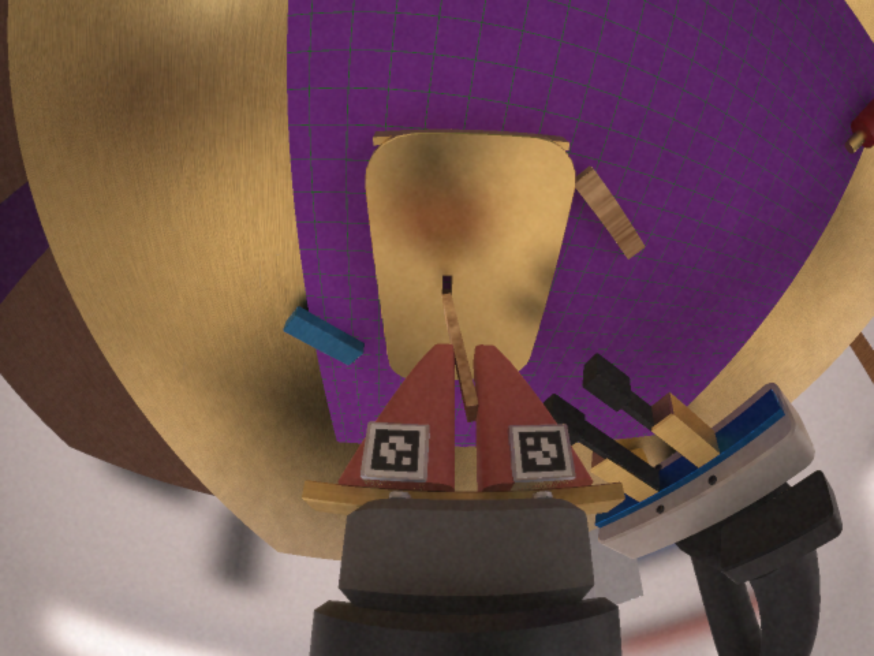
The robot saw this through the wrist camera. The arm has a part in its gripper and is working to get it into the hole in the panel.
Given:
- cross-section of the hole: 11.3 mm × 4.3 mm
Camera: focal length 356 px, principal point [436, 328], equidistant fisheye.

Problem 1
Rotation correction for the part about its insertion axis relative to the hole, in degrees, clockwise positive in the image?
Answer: +6

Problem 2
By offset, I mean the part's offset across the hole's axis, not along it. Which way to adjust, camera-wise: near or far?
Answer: Near.

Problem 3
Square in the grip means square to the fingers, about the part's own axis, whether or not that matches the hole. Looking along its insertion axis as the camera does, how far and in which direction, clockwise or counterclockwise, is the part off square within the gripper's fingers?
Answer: It's 6° counterclockwise off square in the fingers.

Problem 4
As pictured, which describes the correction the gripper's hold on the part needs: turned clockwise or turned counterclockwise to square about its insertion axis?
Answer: It needs to be turned clockwise.

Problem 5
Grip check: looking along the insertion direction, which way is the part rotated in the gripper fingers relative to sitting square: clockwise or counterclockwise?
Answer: Counterclockwise

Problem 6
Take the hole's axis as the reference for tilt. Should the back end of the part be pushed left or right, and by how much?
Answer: Left, 6°
